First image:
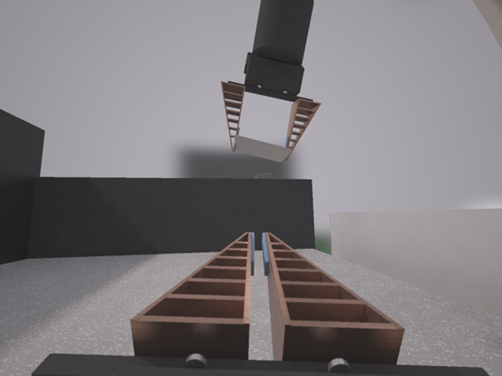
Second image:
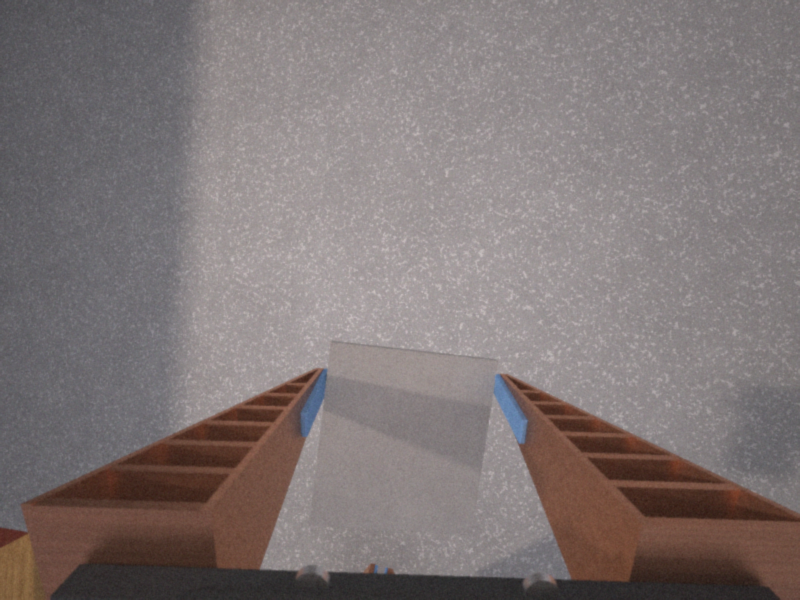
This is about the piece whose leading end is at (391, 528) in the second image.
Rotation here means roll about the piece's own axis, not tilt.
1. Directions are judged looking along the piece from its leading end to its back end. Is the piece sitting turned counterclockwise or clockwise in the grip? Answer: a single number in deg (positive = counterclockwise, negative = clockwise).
-5

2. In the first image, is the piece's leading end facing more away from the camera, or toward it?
toward
